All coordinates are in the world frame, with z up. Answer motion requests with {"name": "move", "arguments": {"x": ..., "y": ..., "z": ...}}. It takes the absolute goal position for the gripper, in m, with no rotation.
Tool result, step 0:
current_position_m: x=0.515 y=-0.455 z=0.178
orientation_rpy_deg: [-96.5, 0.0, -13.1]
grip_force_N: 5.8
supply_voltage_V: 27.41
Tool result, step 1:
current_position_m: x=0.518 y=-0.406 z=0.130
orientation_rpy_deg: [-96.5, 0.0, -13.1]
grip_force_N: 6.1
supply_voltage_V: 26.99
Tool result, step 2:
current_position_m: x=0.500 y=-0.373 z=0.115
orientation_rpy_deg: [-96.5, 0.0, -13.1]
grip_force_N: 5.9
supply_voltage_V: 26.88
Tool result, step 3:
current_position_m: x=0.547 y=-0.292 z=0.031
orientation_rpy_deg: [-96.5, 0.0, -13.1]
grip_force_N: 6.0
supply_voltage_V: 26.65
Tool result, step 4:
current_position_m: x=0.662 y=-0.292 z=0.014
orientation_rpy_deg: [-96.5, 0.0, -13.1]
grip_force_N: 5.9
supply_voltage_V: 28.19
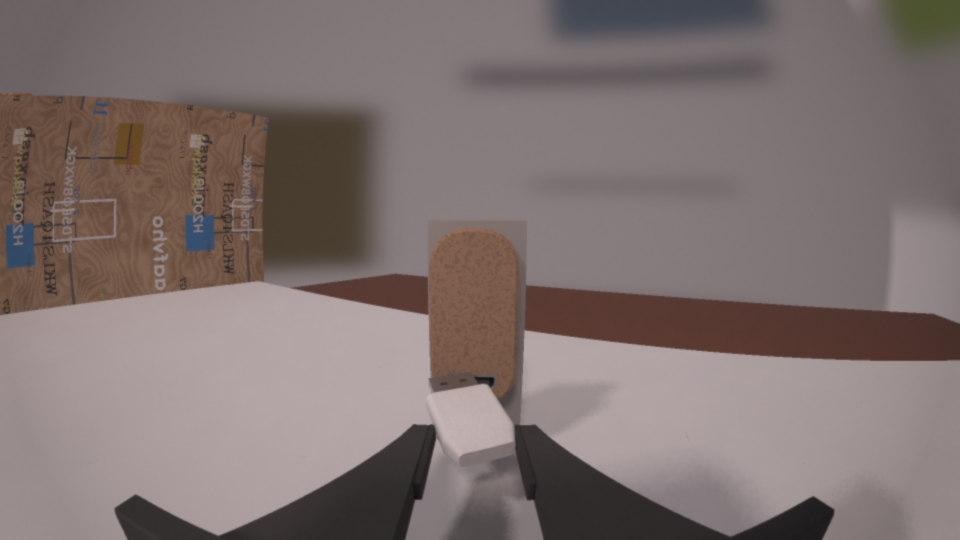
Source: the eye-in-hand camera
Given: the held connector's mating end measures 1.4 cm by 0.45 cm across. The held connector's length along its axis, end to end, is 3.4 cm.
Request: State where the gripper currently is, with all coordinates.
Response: x=0.662 y=-0.292 z=0.014
